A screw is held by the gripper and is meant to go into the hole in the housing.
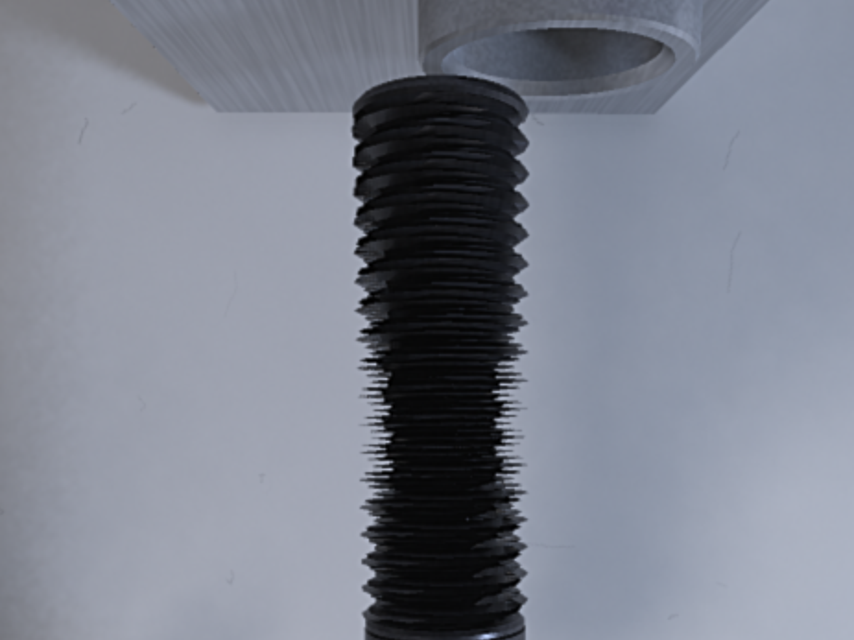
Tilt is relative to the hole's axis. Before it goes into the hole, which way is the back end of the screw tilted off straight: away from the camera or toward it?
The back end is tilted 5° toward the camera.

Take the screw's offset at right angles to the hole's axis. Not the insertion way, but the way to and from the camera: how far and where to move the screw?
4.0 mm closer to the camera

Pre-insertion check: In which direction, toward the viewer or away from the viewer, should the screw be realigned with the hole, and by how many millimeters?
Toward the viewer, 4.0 mm

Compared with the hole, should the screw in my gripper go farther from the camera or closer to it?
It should go closer to the camera.

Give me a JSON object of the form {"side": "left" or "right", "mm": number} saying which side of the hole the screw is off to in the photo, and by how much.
{"side": "left", "mm": 12.5}

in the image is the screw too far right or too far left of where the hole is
too far left

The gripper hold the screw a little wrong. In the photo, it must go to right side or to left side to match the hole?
Right side
